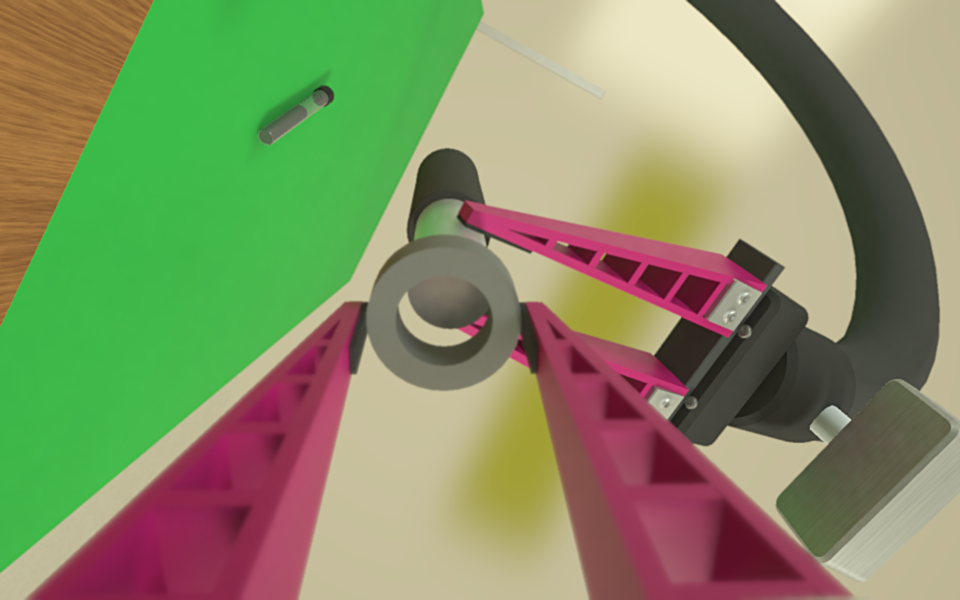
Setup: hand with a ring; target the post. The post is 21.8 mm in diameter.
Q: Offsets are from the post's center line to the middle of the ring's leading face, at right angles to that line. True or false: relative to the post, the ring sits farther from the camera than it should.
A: True

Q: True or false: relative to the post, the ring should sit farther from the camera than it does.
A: False

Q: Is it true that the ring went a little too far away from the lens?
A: Yes

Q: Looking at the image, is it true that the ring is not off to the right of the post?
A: Yes

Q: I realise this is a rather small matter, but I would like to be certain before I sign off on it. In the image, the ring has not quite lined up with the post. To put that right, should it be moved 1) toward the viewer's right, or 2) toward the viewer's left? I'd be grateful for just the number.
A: 1
